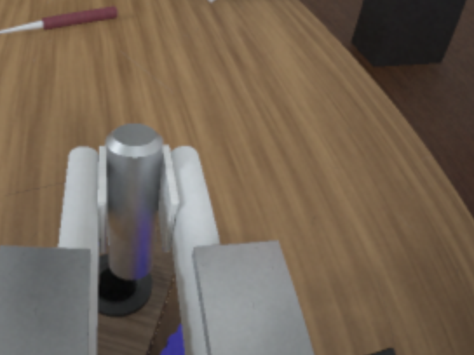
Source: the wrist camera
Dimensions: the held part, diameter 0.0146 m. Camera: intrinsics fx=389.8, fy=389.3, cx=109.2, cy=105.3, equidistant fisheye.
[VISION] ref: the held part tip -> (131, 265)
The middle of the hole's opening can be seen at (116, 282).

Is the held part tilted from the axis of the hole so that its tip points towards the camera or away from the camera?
towards
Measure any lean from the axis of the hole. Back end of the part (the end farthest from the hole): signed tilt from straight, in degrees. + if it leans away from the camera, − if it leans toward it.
8°
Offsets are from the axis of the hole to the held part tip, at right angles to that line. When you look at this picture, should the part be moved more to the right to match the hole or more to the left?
left
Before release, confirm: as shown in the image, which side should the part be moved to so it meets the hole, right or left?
Left
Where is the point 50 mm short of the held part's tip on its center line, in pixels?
(134, 139)
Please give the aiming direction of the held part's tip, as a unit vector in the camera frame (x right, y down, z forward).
[0.02, 0.88, 0.47]
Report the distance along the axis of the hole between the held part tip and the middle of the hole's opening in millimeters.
11.7 mm
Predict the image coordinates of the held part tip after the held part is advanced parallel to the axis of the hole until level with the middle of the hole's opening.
(130, 282)
